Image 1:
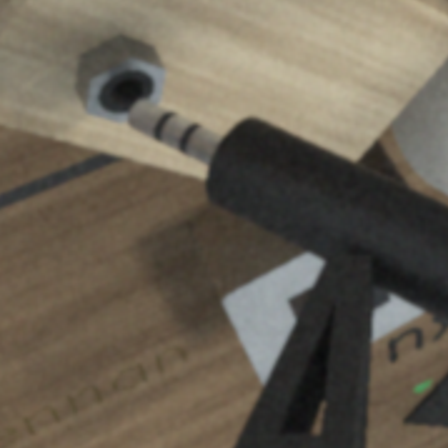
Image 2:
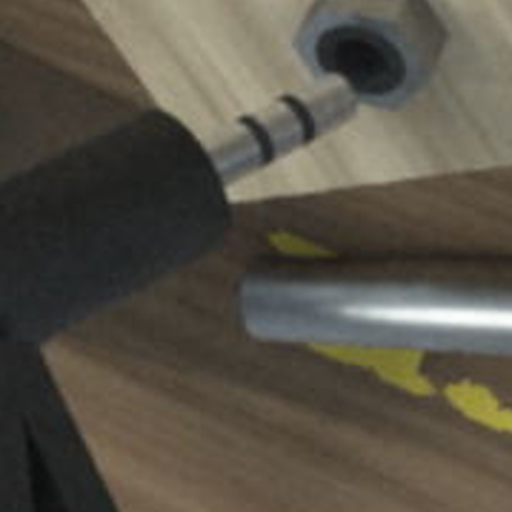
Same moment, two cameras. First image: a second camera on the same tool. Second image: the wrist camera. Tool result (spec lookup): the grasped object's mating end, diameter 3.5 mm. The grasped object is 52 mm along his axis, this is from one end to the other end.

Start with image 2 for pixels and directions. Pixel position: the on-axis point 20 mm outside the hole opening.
[261, 273]
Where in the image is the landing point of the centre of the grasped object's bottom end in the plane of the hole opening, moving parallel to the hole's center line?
[360, 60]
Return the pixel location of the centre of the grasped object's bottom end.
[345, 93]
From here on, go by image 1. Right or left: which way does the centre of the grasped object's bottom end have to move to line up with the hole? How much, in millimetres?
0 mm
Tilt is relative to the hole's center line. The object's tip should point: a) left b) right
b
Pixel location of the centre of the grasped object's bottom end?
[135, 112]
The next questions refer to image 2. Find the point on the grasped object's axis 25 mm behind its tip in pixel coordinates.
[42, 251]
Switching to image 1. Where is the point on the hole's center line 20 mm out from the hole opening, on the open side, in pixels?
[187, 221]
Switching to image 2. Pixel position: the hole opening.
[360, 60]
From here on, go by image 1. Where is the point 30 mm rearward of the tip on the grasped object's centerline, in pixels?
[364, 222]
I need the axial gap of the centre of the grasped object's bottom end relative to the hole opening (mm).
3 mm
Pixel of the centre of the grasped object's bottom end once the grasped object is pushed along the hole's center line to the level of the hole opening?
[126, 92]
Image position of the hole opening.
[126, 91]
